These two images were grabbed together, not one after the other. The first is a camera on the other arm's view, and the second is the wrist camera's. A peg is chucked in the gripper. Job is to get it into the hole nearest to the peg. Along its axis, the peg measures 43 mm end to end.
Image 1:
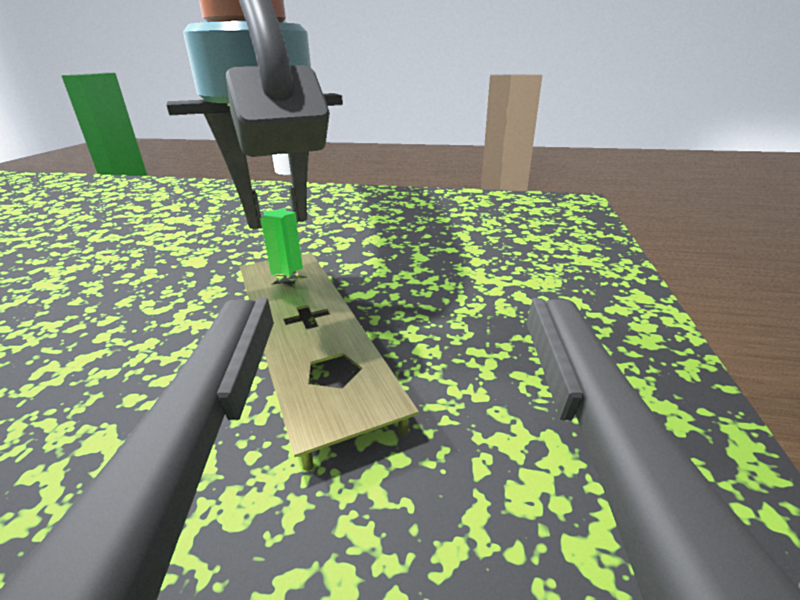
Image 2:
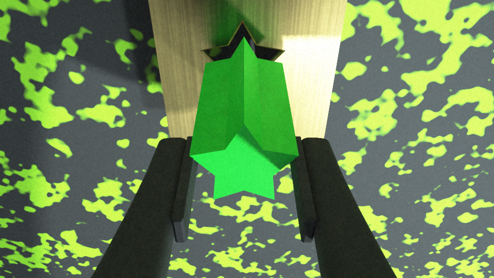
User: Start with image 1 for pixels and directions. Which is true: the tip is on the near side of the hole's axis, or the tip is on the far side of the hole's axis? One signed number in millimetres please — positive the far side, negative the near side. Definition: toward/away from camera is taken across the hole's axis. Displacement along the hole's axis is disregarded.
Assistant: 0.2
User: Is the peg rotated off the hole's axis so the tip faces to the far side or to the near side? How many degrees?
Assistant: 0°
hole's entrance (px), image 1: (288, 278)
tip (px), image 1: (286, 269)
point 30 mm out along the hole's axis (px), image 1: (282, 240)
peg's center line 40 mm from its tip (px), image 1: (277, 217)
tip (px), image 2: (244, 74)
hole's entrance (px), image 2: (242, 63)
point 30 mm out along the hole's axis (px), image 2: (242, 116)
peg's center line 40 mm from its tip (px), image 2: (244, 160)
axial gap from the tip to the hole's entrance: 6.9 mm
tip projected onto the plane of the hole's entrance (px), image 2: (243, 63)
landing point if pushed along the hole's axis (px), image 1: (287, 278)
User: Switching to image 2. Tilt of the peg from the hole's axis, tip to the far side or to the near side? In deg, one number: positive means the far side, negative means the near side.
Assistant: 0
